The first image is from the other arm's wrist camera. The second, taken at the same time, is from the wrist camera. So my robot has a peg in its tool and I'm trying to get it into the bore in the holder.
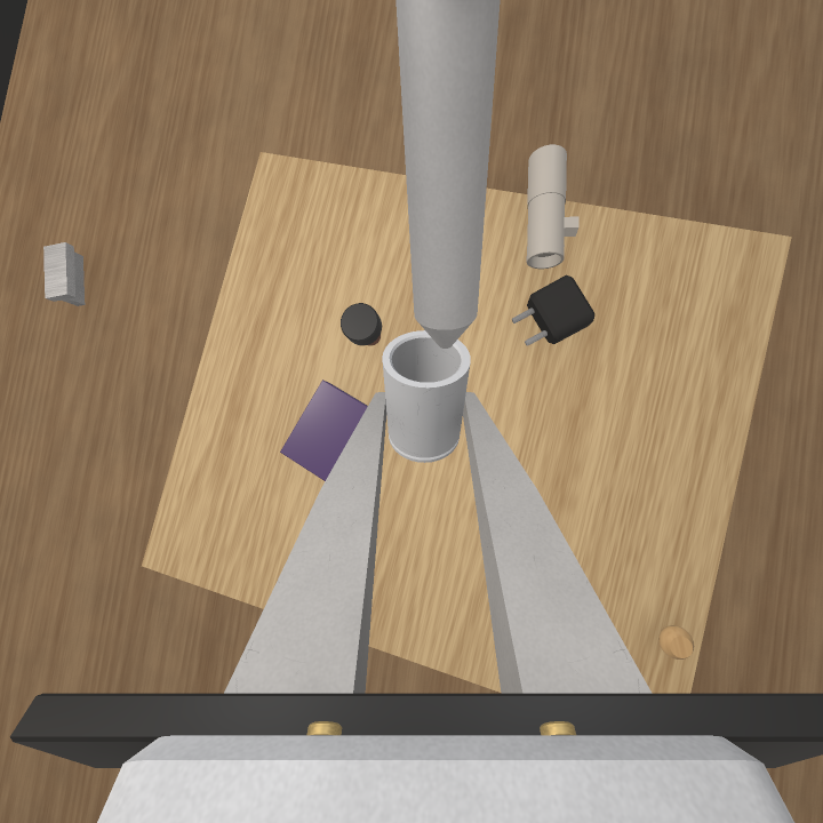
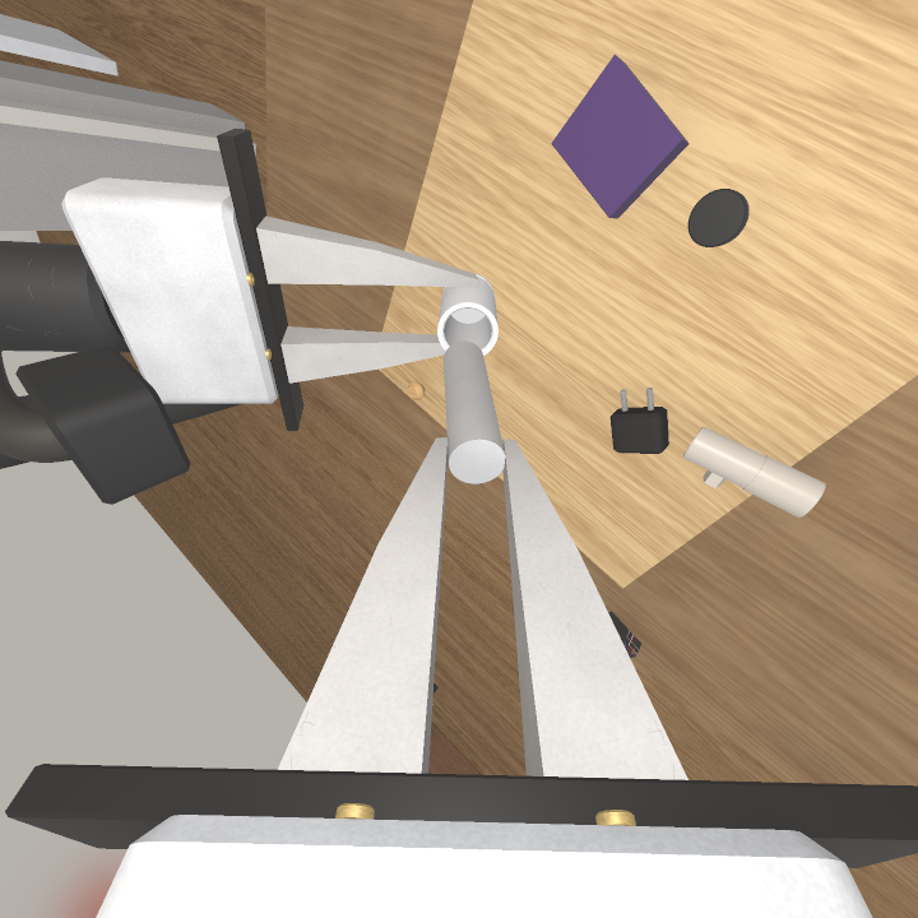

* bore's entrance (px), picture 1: (426, 356)
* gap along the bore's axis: 6.4 mm
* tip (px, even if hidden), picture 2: (462, 349)
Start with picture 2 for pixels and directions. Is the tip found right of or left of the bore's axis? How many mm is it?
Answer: 2.4 mm left
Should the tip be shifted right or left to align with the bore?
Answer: right
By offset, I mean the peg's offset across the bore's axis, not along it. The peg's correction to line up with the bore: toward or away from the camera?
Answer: Toward
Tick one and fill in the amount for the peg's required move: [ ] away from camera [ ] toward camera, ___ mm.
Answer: Toward camera, 5.4 mm
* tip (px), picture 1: (445, 344)
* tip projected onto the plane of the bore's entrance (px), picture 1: (444, 361)
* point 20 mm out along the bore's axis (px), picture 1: (428, 301)
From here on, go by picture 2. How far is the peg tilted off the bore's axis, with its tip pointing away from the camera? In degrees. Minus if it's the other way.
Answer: 3
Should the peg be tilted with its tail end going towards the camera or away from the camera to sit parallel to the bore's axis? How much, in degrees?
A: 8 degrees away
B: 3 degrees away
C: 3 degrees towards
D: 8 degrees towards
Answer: B
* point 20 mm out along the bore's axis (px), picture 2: (467, 353)
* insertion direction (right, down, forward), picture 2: [0.02, -0.67, 0.74]
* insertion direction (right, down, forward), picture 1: [0.00, 0.66, 0.75]
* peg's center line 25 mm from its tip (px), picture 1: (445, 262)
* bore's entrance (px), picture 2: (467, 332)
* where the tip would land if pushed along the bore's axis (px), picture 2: (462, 343)
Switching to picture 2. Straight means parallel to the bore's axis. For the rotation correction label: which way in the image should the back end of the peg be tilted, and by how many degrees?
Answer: Left, 4°
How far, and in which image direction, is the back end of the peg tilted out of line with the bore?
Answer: 4° to the right
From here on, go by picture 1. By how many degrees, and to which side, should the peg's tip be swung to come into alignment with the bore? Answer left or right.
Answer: 3 degrees, left
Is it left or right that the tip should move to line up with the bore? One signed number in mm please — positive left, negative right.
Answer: 5.7
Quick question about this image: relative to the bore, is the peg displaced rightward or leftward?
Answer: It's displaced rightward.
